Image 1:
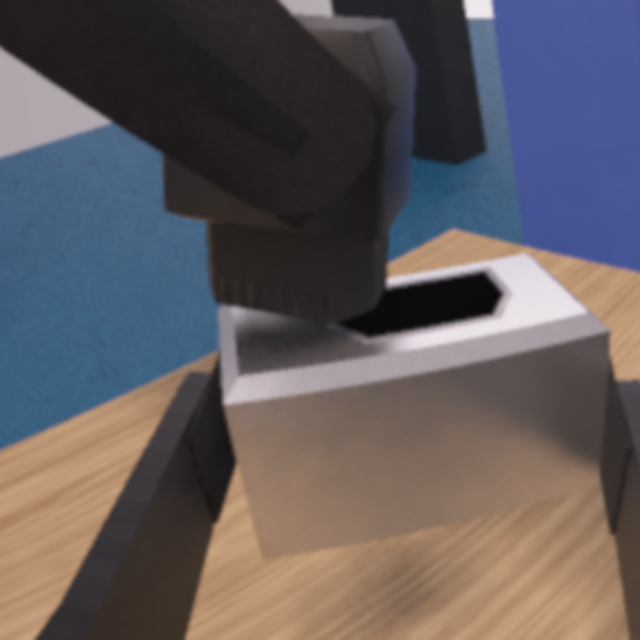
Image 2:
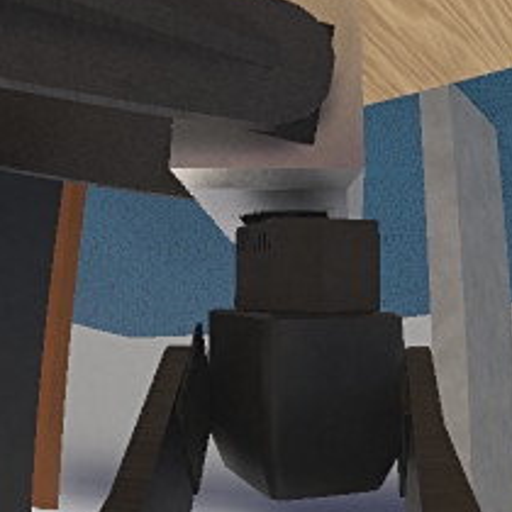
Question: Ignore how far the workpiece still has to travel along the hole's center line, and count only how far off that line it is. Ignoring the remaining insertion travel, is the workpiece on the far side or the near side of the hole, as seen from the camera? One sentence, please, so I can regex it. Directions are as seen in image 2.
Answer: It is on the near side.
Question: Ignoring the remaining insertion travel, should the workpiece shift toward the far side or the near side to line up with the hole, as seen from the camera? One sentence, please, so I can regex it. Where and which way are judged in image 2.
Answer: It should shift toward the far side.
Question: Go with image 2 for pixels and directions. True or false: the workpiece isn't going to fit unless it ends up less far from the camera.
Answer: False
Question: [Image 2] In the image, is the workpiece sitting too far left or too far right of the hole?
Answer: Right
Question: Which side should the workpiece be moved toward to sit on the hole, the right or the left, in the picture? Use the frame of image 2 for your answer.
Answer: left
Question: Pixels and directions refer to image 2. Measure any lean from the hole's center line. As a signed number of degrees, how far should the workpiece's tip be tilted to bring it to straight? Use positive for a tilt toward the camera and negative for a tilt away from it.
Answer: -6°
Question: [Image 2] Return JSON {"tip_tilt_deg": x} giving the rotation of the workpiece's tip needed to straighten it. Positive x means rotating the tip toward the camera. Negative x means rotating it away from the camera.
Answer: {"tip_tilt_deg": -6}
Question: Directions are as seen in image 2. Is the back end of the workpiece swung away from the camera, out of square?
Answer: Yes
